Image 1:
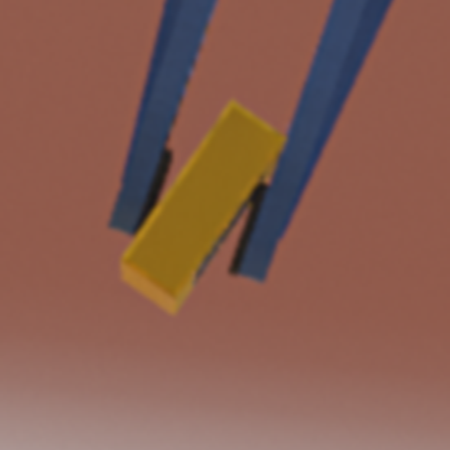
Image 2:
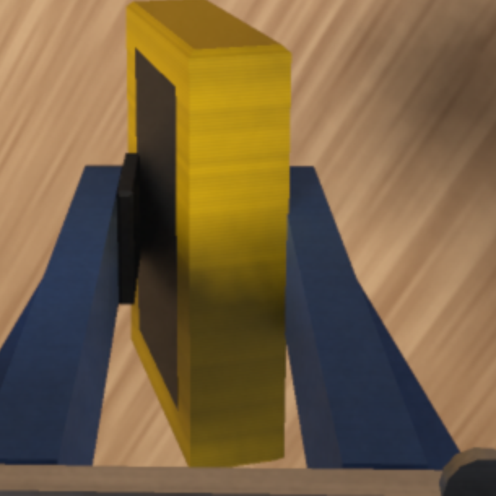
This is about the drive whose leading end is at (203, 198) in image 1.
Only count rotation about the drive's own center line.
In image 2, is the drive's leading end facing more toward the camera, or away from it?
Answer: Away
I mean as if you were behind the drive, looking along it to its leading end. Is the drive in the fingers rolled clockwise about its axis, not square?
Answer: No
